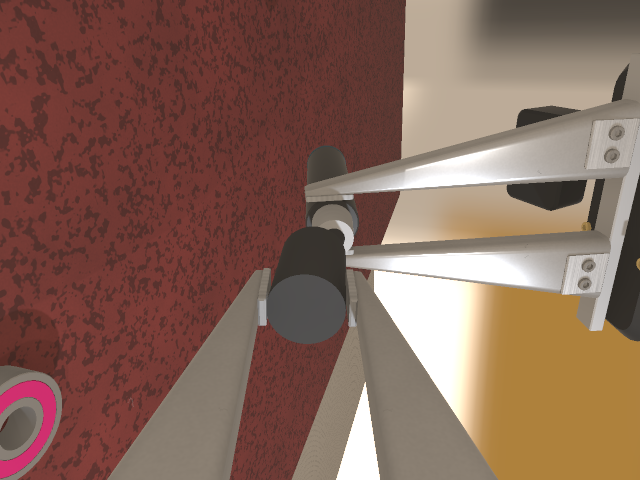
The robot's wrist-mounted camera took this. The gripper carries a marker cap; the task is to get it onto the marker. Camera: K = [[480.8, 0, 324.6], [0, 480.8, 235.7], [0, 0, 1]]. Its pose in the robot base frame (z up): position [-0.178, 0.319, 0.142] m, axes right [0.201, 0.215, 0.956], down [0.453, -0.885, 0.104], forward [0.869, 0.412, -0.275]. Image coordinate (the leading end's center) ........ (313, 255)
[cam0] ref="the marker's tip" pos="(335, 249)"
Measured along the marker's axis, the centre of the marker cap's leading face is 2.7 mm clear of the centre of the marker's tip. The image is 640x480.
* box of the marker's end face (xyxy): [328, 243, 342, 256]
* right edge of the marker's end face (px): (342, 249)
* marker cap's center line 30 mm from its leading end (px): (306, 303)
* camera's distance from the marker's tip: 15.5 cm
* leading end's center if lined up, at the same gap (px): (335, 253)
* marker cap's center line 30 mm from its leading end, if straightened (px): (314, 306)
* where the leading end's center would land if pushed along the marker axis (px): (313, 252)

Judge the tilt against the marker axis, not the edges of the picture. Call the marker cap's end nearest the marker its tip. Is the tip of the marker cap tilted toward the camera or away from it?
away

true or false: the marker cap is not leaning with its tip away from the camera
false

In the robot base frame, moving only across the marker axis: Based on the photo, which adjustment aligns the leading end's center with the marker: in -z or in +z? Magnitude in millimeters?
+z, 6.5 mm

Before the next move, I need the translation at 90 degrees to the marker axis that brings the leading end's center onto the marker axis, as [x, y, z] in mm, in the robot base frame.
[0.9, 2.1, 6.5]

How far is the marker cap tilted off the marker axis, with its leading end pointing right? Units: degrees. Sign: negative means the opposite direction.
3.6

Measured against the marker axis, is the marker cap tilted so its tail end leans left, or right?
left

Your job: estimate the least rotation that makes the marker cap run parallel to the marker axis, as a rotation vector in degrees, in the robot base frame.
[-2, 3, 2]

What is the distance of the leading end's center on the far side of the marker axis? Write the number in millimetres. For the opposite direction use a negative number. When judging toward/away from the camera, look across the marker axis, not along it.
0.4
